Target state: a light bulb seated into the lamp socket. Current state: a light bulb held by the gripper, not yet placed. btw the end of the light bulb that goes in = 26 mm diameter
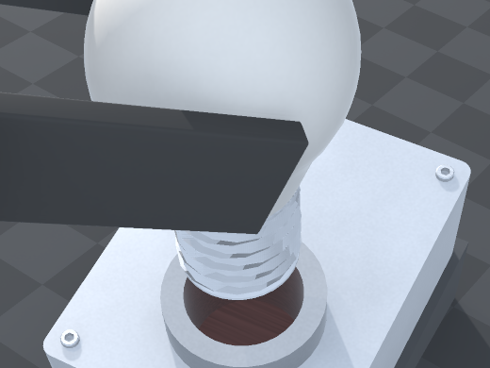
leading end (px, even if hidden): (239, 251)
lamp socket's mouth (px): (243, 292)
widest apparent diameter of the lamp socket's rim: 121 px
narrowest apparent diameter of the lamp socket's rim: 103 px
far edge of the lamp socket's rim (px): (238, 242)
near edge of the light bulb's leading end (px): (243, 298)
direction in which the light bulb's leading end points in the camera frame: [0.08, 0.50, 0.86]
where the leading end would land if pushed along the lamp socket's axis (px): (243, 291)
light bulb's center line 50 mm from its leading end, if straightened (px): (224, 87)

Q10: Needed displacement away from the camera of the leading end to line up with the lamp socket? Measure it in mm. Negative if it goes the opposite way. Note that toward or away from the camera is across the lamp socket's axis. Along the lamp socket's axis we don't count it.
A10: -0.3

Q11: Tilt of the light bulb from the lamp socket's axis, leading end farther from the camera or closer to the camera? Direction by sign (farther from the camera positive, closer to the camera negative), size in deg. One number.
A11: -3

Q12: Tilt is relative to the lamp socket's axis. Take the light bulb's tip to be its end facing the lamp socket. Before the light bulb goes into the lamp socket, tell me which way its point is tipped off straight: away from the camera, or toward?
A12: Toward
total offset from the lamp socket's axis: 0.3 mm
